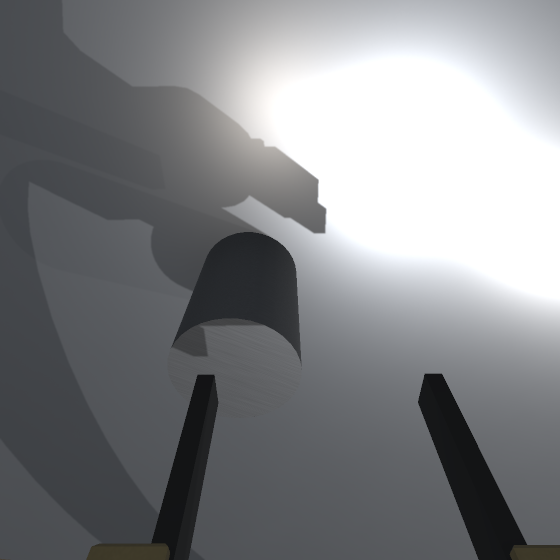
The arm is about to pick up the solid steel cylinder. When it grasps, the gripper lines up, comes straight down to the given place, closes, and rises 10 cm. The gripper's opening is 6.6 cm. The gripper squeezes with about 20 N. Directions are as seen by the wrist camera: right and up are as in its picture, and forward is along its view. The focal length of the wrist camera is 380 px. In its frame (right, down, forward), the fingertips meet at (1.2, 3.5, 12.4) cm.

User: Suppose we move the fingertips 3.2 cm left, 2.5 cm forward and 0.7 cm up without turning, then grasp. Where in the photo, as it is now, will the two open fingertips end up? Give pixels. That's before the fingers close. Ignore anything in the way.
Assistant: (145, 350) and (314, 349)

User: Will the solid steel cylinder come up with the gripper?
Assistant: Yes

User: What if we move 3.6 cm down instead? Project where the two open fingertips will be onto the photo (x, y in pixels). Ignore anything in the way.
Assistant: (216, 496) and (420, 496)

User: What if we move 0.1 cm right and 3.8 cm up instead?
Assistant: (221, 271) and (424, 269)

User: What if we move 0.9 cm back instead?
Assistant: (212, 395) and (431, 394)

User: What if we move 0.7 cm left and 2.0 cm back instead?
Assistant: (178, 408) and (421, 407)

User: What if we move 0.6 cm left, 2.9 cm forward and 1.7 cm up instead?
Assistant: (214, 325) and (378, 324)

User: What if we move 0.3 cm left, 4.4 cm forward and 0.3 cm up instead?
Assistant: (227, 352) and (377, 351)

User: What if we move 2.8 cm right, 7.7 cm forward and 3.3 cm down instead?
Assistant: (294, 407) and (420, 407)
